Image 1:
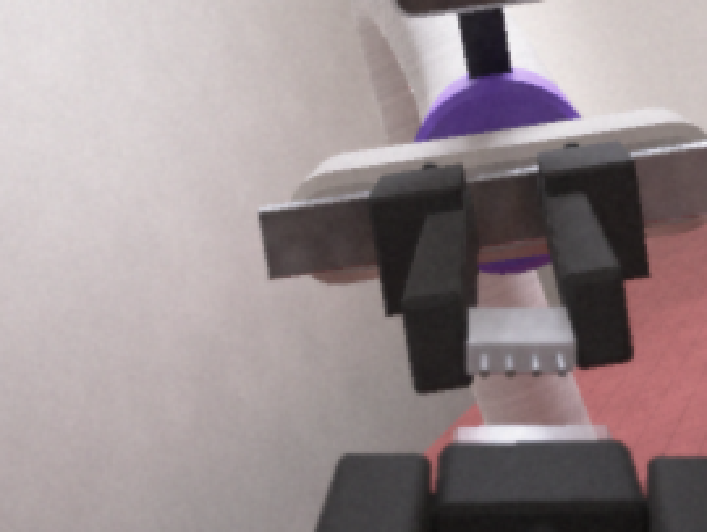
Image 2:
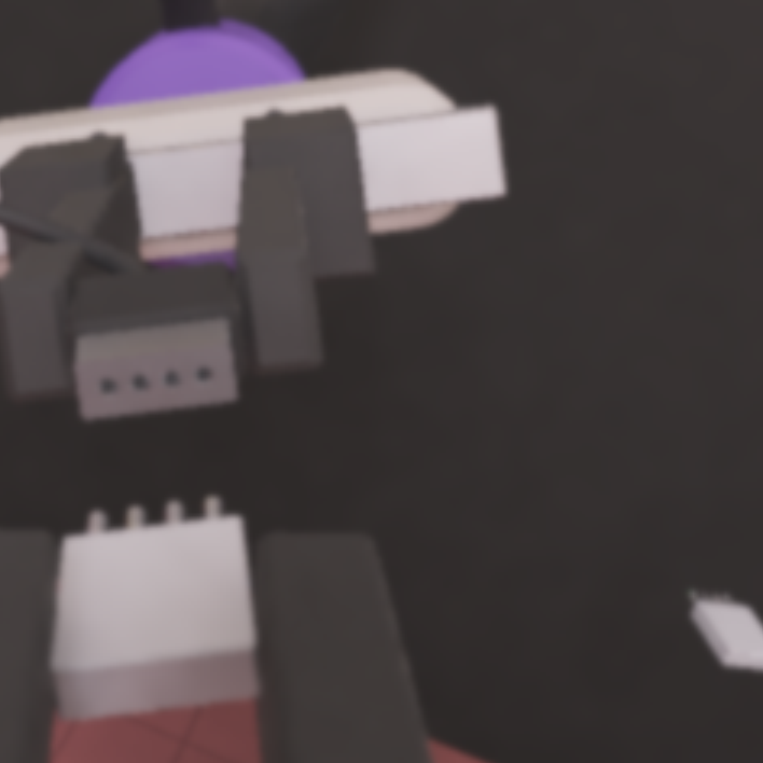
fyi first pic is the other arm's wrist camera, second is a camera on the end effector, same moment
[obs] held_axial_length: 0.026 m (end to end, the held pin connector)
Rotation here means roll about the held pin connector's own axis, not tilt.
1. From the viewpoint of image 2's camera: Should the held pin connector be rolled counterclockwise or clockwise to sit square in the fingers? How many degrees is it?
8 degrees clockwise
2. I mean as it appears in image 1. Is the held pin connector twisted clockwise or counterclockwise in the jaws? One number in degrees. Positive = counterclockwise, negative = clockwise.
-8
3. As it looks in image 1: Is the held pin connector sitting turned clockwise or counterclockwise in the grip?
clockwise
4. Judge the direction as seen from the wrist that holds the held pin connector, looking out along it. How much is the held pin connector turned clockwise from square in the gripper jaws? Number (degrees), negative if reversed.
-8
